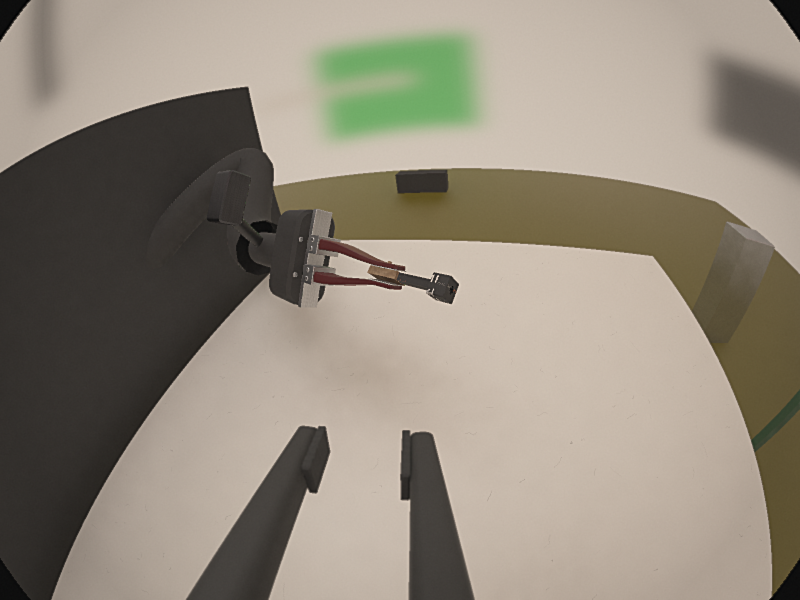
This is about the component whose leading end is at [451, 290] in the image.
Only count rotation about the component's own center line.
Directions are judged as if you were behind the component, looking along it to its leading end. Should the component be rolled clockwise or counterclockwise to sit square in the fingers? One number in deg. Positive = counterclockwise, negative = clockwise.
-19

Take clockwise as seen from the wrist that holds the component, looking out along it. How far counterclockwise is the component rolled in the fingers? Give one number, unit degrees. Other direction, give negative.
19

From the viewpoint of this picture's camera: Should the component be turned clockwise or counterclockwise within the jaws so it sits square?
Counterclockwise
